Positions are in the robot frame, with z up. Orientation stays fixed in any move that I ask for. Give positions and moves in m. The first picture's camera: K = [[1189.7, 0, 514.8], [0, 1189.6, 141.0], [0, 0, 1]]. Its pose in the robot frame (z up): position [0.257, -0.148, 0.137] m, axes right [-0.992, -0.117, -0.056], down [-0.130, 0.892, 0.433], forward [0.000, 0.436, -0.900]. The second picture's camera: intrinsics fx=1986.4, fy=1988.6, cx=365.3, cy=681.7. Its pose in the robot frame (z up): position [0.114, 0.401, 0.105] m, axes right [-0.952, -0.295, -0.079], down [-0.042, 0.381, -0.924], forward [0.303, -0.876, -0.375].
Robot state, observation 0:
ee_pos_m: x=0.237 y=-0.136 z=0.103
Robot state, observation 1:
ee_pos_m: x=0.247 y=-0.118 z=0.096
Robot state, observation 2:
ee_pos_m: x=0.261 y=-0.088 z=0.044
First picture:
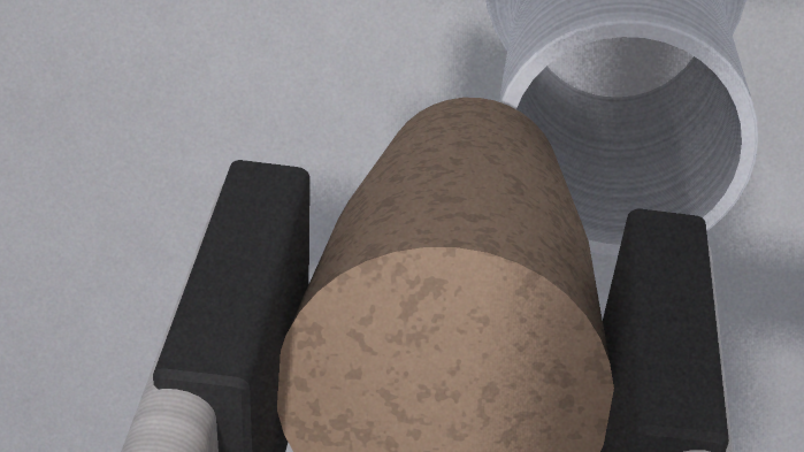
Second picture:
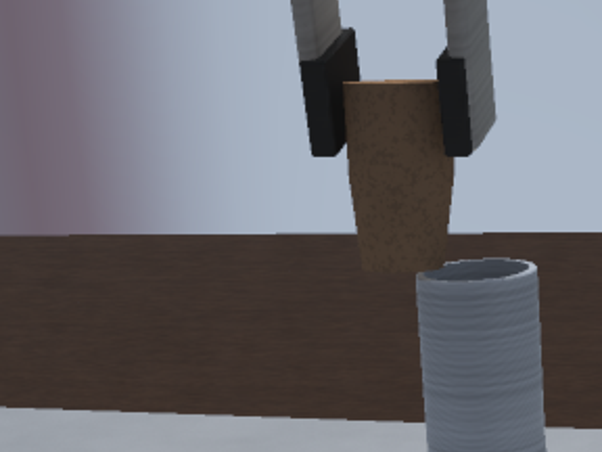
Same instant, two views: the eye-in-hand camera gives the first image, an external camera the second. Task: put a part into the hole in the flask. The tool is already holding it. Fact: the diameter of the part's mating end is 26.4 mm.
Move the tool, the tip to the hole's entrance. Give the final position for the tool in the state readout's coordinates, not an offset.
x=0.244 y=-0.094 z=0.042
